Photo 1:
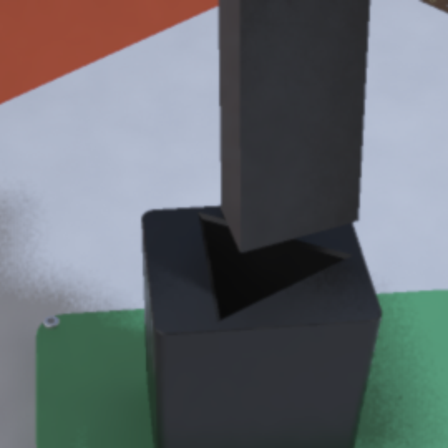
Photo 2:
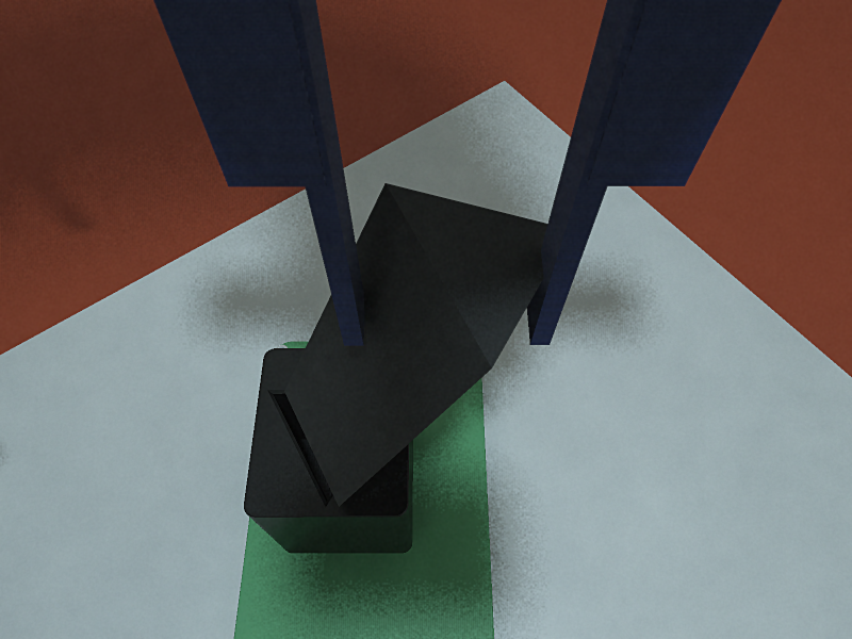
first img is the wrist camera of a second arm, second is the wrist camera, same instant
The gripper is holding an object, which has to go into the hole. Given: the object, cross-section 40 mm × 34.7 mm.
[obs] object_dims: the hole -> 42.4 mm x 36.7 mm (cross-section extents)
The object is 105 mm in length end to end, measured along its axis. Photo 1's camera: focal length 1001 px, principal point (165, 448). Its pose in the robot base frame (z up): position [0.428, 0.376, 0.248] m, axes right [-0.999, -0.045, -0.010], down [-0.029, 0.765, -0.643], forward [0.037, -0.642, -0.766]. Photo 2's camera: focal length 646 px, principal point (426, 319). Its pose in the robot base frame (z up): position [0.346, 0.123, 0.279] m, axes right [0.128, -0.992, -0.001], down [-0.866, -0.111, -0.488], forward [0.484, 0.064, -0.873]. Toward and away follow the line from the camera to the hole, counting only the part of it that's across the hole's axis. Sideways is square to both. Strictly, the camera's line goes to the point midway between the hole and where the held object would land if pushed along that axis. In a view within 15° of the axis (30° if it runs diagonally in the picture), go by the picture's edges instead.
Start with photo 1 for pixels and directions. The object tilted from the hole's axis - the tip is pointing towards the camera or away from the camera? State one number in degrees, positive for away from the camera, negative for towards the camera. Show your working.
If it were straight, the object would be seen about 53° from end-on
It's seen about 73° from end-on
Its top leans 73 - 53 = 20° away from the camera, so its tip points towards the camera
=> -20

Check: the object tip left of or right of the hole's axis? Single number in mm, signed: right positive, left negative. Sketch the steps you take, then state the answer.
Tip at (273, 226), hole at (256, 261)
Gap along the axis ≈ 7.3 mm
Pushed straight in, it lands at (271, 248)
Its miss has a component of 14.2 px right
Scale that way ≈ 3.71 px/mm
Offset = 14.2 / 3.71 = 3.8 mm
=> +3.8

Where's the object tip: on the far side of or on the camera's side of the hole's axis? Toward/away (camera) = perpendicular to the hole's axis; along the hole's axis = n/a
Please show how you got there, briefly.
Photo 1: tip at (273, 226), hole at (256, 261)
Photo 2: tip at (343, 433), hole at (331, 426)
Let g be the gap along the axis, d the offset away from photo 1's camera, and s the offset to the right in photo 1
s ≈ 3.8 mm
In photo 1 it looks 9.4 mm out along the axis: 0.77 g + 0.63 d - 0.01 s = 9.4
In photo 2 it looks -3.4 mm out along the axis: 0.36 g - 0.53 d - 0.77 s = -3.4
Solving: g = 7.4 mm, d = 5.9 mm
=> far side

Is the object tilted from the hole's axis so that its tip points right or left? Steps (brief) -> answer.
Tip at (273, 226)
50 mm back along its center line: (275, 23)
If it were straight, that would be at (289, 48)
The difference has a component of 15.6 px left
At about 4.27 px/mm, that's 15.6 / 4.27 = 3.7 mm
Its top leans asin(3.7 / 50) = 4° that way, so its tip points right
=> right
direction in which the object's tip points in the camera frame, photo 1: [0.04, 0.87, 0.49]
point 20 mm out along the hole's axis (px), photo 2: (323, 404)
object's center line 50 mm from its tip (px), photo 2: (392, 372)
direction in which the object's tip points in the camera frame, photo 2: [-0.36, 0.46, 0.81]
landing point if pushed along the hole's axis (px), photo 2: (345, 440)

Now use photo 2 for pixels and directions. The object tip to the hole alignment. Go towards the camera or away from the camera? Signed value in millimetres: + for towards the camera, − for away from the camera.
-6.5

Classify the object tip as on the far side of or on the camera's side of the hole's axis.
camera's side
